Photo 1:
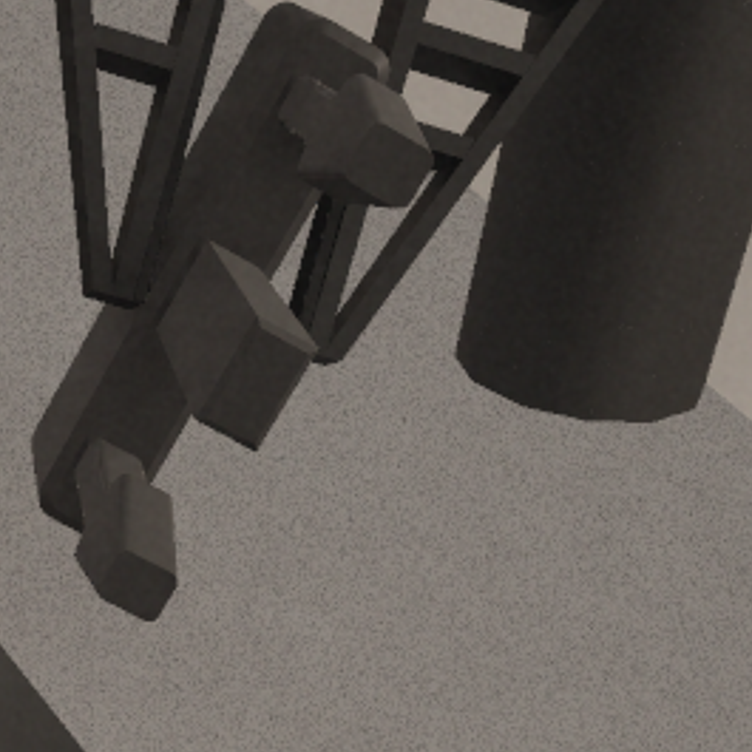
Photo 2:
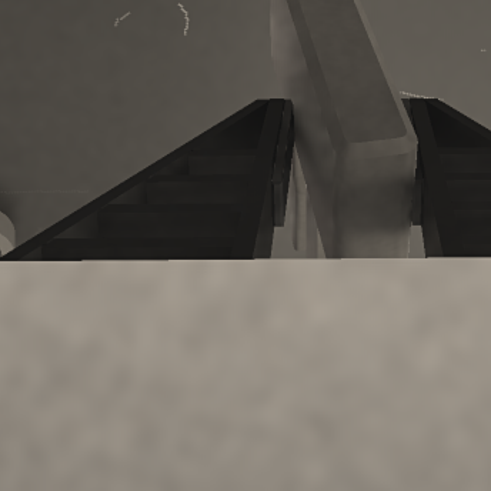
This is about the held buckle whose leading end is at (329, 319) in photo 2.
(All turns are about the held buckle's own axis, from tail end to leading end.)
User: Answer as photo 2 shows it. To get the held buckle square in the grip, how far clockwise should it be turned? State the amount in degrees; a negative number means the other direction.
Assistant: 11.9
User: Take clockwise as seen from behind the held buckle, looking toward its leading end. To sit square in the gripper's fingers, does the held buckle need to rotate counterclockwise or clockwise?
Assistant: clockwise
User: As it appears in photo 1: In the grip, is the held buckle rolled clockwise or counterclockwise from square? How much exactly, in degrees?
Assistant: clockwise, 11.9°
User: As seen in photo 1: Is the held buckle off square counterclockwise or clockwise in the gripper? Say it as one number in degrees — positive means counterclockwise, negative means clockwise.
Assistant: -11.9
